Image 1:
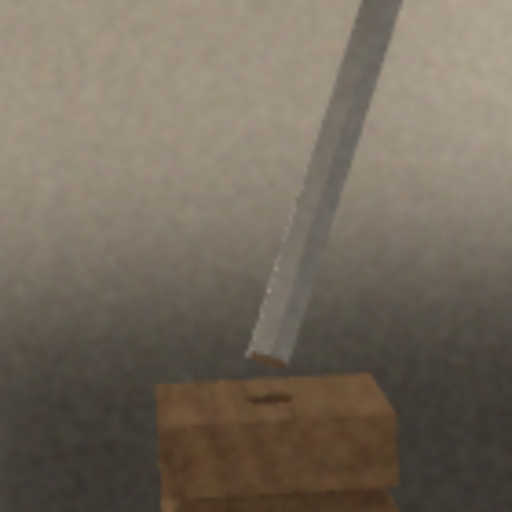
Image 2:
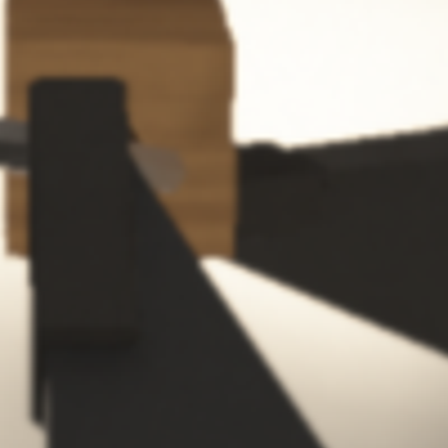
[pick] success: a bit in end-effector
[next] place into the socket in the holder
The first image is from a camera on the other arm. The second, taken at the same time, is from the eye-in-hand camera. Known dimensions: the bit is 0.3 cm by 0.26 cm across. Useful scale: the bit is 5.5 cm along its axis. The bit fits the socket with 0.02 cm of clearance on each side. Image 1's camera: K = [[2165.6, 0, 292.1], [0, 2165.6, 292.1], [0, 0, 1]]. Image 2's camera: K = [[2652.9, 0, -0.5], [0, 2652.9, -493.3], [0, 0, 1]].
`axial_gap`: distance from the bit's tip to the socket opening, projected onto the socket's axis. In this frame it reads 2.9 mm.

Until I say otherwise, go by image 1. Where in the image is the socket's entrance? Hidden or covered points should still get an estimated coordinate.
[270, 398]
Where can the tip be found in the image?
[266, 361]
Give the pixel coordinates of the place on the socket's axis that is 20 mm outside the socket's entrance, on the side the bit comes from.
[256, 91]
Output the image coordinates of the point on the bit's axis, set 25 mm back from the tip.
[378, 8]
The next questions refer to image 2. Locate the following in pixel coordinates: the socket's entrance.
[120, 151]
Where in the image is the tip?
[166, 171]
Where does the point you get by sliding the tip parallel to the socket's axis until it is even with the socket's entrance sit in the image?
[163, 155]
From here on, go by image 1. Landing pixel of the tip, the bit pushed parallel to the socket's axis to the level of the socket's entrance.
[268, 406]
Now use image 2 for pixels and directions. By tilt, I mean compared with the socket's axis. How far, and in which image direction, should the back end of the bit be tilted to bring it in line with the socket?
14.5° to the right
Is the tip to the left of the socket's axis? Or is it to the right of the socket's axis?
right
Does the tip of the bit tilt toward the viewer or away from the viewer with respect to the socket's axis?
away
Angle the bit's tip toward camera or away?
toward
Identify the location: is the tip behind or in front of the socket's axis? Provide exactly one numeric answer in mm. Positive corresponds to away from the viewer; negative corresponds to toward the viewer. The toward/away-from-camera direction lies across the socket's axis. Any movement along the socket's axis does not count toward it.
0.8
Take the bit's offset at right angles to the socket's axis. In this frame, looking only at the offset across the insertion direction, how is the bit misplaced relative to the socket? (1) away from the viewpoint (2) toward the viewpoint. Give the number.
1
